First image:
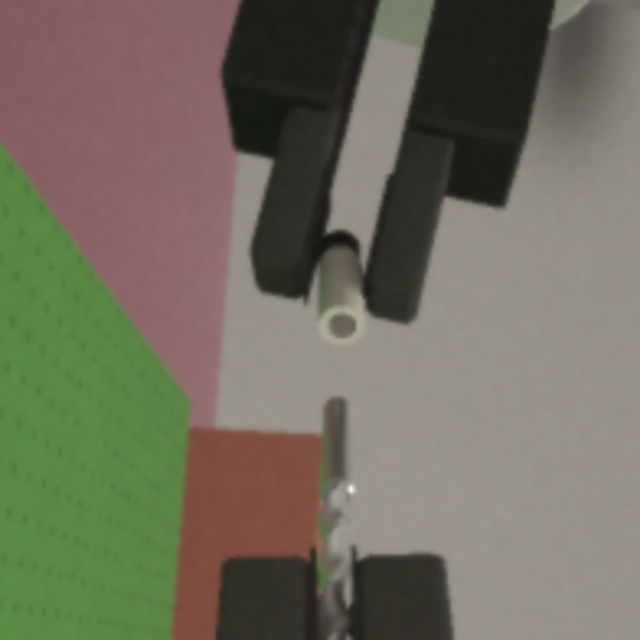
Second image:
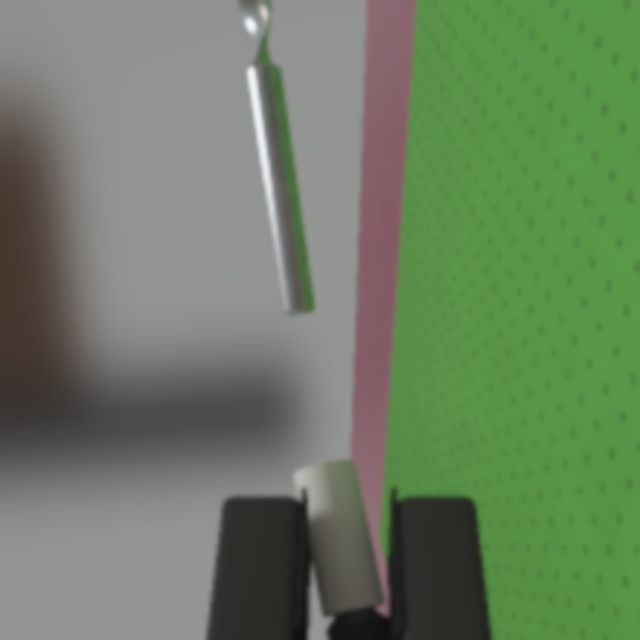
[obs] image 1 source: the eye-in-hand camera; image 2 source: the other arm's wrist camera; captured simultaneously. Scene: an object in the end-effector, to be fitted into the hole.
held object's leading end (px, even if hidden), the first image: [337, 409]
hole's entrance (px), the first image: [341, 326]
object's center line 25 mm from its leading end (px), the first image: [336, 481]
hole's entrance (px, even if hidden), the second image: [324, 469]
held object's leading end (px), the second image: [299, 314]
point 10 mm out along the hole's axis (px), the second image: [307, 389]
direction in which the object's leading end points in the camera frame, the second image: [0.14, 0.98, 0.15]
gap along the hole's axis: 19.9 mm
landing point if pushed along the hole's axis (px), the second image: [331, 468]
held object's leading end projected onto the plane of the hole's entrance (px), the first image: [335, 328]
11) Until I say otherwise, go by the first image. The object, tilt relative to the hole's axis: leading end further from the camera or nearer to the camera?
further
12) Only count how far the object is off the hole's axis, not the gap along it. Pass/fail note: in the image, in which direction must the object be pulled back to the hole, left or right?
Right
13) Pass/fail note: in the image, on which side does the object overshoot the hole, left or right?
Left
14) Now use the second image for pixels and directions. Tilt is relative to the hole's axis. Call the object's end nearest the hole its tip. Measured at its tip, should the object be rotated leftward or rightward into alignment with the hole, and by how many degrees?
Rightward, 3.7°
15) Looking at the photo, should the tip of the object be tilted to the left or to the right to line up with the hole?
To the right.
